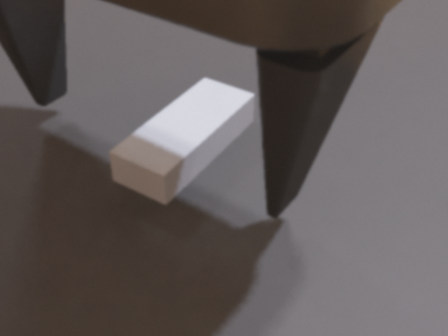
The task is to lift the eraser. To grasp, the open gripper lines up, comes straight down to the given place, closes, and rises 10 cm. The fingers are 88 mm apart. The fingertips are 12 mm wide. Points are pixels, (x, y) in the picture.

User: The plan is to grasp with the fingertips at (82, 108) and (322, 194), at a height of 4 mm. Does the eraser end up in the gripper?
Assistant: Yes
